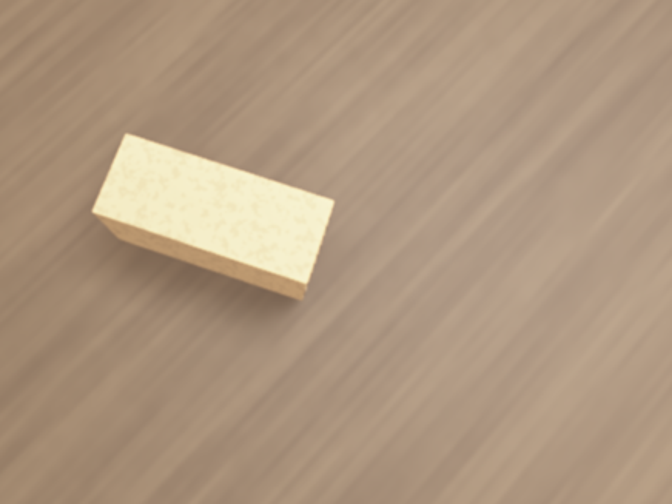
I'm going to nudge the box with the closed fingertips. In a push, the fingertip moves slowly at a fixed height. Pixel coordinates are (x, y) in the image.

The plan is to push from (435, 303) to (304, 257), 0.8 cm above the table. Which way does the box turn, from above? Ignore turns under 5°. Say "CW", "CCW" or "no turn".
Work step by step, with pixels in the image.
In the image, it goes mostly left.
The center of mass is at (218, 221). Projected to the push's height, it's at (220, 227).
The push's line passes through the center of mass.
Pushing left, through the center of mass, slides it with almost no turn.
Answer: no turn
